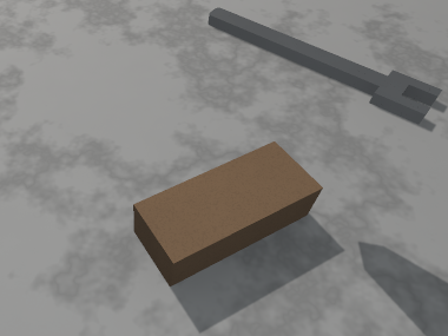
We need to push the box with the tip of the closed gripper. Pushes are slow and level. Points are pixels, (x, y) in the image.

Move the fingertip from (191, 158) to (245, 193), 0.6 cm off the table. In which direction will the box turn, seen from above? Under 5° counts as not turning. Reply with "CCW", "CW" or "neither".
CW

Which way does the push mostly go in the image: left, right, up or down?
right
